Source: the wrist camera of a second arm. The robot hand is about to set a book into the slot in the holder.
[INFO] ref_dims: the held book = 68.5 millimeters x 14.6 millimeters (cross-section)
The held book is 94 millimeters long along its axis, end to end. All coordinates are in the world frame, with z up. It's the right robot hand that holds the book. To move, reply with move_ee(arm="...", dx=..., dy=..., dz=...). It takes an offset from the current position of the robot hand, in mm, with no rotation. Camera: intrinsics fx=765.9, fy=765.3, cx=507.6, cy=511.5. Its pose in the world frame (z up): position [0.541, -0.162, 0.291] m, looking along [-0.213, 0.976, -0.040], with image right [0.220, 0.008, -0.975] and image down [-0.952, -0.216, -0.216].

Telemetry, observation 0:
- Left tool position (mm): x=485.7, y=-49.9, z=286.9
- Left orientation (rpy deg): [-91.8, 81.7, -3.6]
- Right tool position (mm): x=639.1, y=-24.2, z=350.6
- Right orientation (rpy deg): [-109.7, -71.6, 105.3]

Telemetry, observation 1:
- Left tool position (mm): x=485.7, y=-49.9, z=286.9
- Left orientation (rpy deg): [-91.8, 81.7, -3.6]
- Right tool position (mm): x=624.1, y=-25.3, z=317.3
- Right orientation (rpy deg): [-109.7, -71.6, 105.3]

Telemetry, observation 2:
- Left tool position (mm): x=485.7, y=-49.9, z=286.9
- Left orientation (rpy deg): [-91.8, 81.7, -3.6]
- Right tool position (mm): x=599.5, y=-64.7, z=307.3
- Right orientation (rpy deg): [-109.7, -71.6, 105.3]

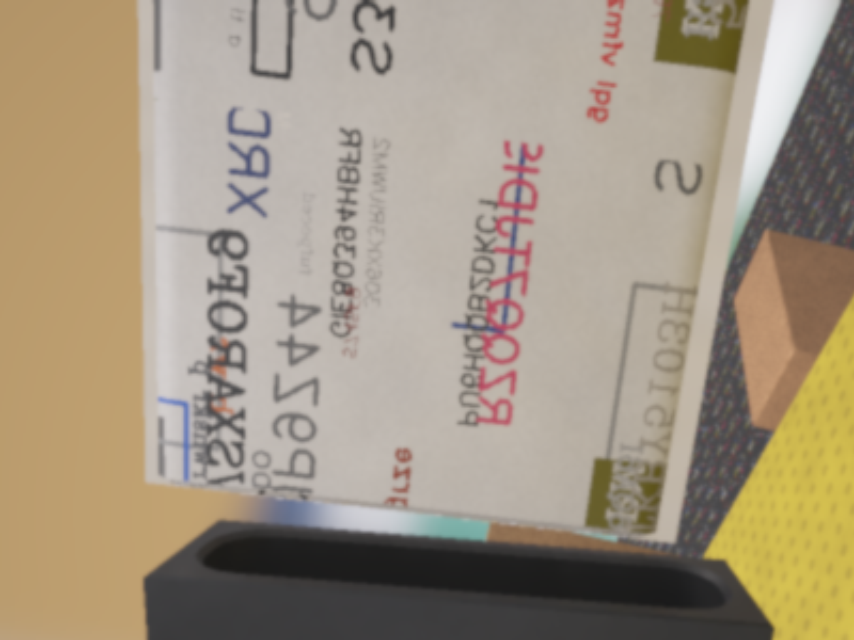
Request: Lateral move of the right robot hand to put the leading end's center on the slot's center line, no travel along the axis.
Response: move_ee(arm="right", dx=1.0, dy=-0.8, dz=-7.5)

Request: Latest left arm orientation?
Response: [-91.8, 81.7, -3.6]
